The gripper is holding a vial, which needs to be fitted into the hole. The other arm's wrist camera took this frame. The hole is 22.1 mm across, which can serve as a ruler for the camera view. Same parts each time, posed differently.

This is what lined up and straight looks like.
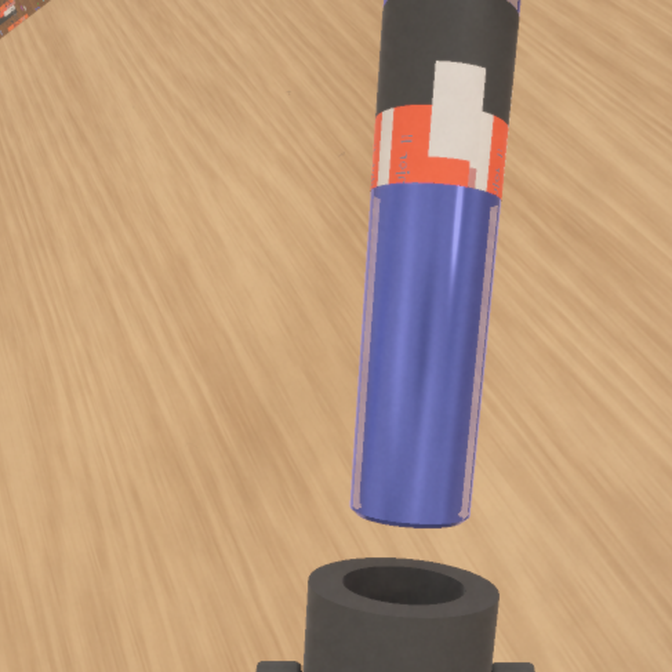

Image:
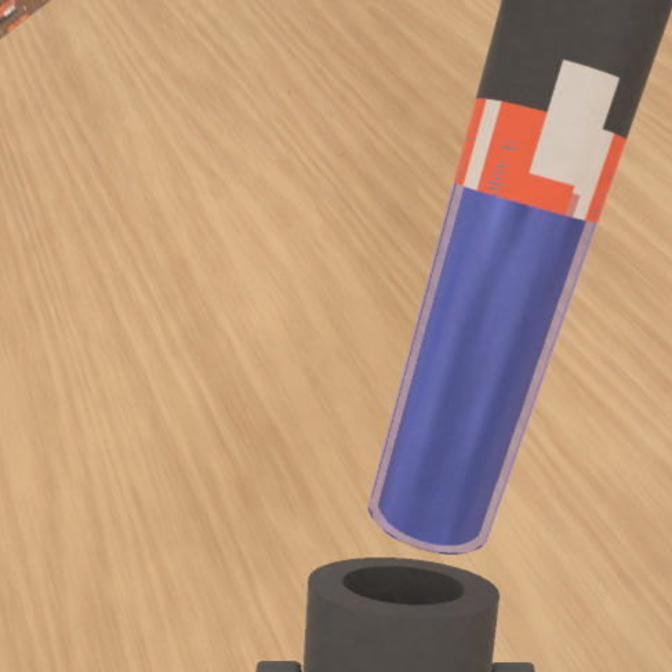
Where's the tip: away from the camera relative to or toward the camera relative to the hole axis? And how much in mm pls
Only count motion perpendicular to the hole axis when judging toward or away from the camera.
Toward, 4.0 mm
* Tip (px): (426, 525)
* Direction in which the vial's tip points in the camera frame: [-0.25, 0.88, 0.41]

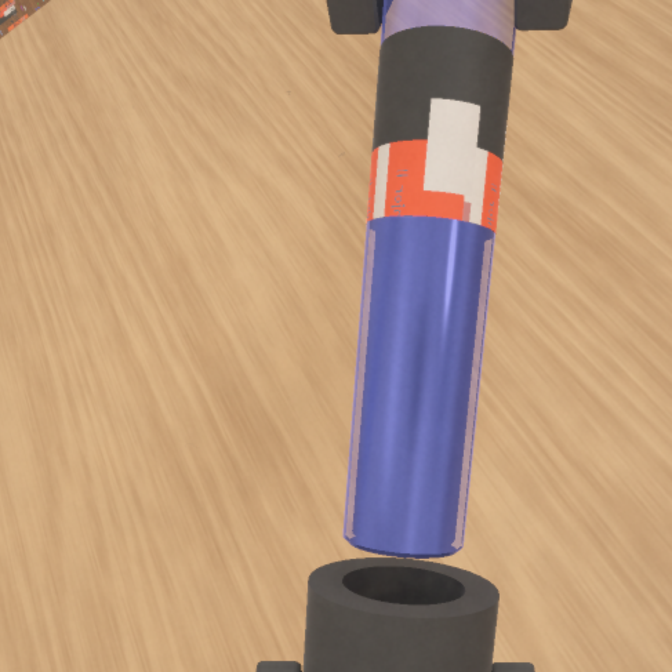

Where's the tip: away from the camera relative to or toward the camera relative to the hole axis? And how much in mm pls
Toward, 1.7 mm
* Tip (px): (402, 545)
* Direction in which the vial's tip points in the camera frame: [-0.09, 0.98, 0.16]

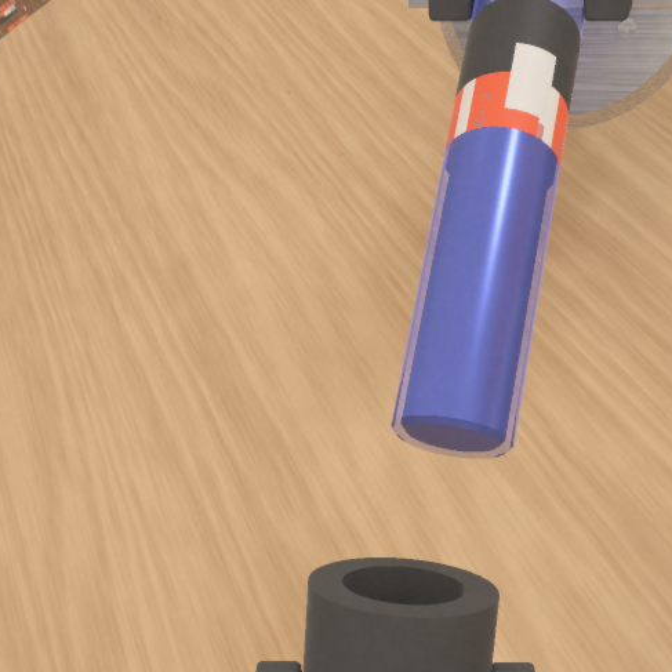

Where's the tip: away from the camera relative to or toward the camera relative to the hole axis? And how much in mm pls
Toward, 1.5 mm
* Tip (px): (450, 442)
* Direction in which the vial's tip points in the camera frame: [-0.19, 0.97, -0.18]

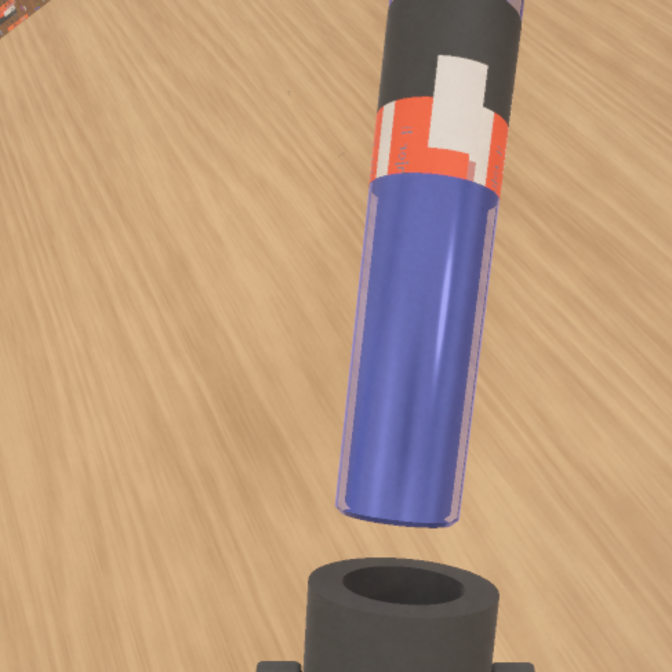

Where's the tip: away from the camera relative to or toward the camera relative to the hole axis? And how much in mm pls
Toward, 5.1 mm
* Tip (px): (396, 517)
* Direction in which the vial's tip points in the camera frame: [-0.11, 0.99, 0.11]

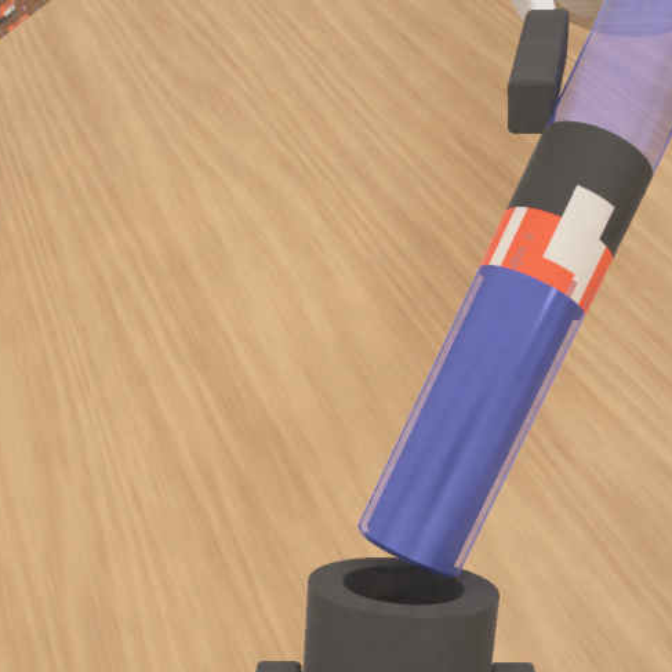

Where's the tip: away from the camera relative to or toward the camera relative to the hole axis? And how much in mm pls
Away, 7.1 mm
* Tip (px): (406, 553)
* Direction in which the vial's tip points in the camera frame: [-0.43, 0.90, 0.08]

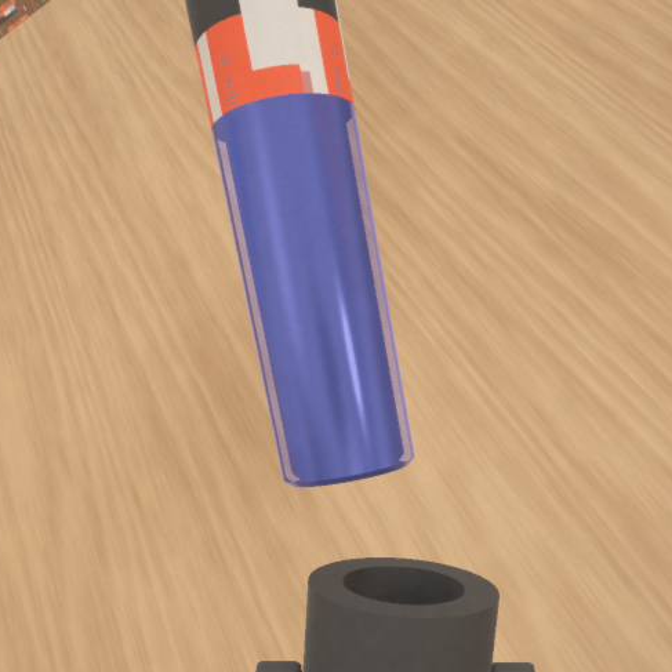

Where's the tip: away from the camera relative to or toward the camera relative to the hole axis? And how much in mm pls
Toward, 11.3 mm
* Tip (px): (350, 473)
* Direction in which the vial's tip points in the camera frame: [0.17, 0.97, 0.17]
